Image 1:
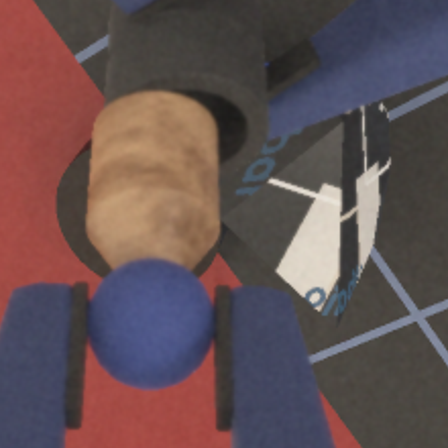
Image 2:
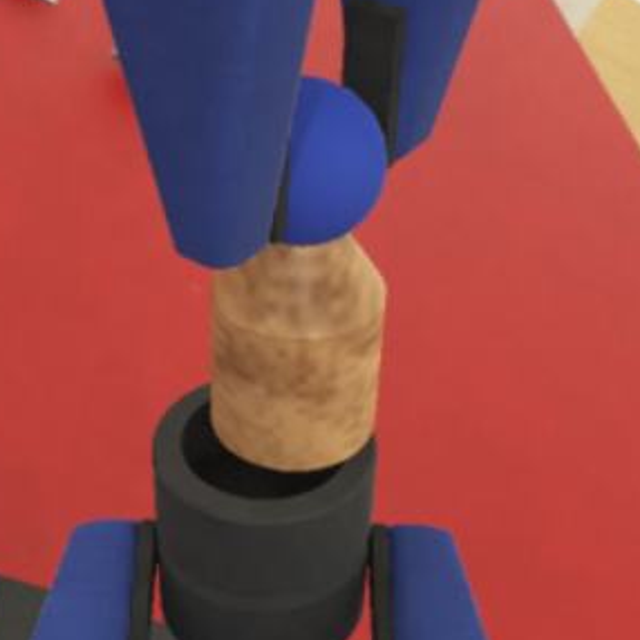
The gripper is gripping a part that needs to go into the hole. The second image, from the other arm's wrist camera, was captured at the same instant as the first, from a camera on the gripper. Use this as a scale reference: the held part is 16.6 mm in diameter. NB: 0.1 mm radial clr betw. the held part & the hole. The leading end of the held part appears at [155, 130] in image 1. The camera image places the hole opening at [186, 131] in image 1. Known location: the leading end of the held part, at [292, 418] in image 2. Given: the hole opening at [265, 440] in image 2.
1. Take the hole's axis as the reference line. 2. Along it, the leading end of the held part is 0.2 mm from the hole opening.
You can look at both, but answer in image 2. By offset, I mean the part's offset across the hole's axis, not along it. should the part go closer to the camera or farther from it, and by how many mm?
closer to the camera, 3.2 mm

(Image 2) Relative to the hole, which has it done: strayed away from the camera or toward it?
away

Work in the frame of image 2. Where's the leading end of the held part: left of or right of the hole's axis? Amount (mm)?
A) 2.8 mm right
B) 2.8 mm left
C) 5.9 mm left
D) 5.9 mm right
A

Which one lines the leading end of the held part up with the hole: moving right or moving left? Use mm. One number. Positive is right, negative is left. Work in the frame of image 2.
-2.8

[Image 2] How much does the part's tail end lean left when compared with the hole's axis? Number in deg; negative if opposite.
0
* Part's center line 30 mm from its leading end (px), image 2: [302, 156]
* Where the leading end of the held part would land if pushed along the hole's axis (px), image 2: [292, 419]
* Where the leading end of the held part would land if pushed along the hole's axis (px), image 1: [155, 129]
